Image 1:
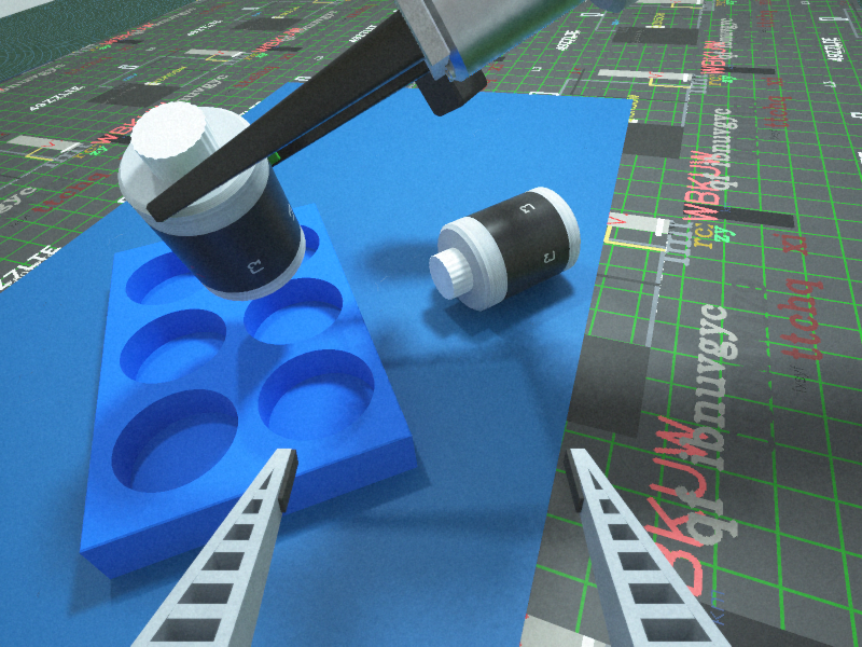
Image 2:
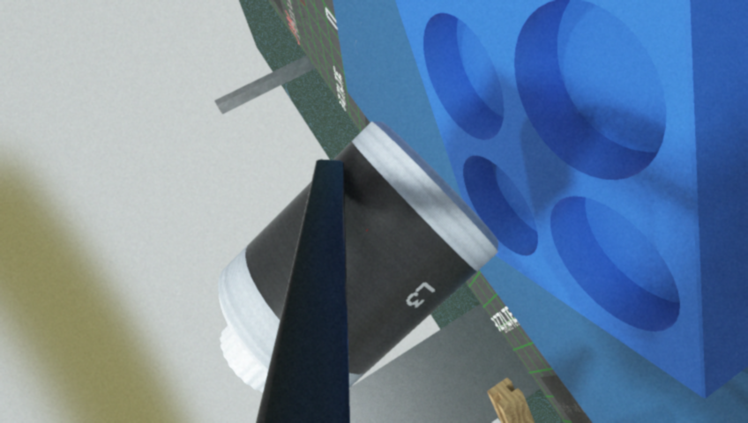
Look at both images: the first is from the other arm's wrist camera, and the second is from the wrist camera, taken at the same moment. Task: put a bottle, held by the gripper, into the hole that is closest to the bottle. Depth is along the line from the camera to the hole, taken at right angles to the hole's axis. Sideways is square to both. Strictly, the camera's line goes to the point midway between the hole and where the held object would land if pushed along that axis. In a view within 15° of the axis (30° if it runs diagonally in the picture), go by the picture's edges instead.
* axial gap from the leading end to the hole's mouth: 41.8 mm
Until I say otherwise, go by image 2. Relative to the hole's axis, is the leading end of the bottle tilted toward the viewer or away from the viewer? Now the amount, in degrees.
toward, 16 degrees
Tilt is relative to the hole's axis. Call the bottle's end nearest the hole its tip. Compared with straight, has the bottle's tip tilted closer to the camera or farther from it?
Closer to the camera.
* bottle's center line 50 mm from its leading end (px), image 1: [202, 180]
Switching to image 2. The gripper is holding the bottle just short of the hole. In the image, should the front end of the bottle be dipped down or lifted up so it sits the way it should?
down
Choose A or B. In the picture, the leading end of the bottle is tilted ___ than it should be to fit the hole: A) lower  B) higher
B
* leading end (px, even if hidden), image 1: [252, 254]
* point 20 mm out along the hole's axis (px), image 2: [518, 130]
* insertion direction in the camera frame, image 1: [0.08, 0.73, 0.68]
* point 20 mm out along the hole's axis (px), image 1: [283, 278]
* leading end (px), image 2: [439, 181]
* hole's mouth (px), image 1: [293, 308]
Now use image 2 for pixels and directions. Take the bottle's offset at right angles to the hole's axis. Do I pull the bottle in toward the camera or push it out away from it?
Pull it in toward the camera, 11.3 mm.
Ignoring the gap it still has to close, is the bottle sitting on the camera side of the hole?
No
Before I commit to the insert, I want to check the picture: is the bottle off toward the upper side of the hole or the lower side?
It's off toward the lower side in the picture.
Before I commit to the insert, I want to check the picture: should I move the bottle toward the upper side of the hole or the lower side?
Move it toward the upper side in the picture.
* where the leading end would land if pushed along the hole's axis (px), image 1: [277, 322]
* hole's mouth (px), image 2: [578, 96]
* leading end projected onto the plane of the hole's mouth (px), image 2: [557, 113]
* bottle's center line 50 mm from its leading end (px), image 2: [313, 302]
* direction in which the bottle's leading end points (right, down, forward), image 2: [0.72, -0.69, -0.11]
